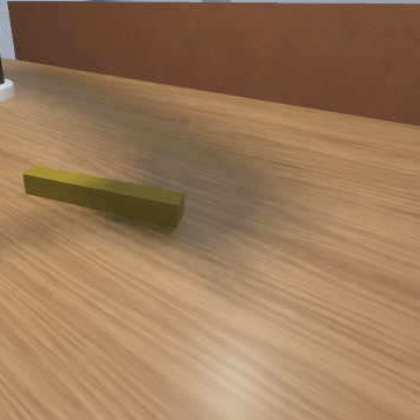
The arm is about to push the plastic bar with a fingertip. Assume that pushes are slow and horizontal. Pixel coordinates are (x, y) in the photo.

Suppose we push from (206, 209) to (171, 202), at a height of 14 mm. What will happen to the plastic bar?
It slides along with almost no turn.
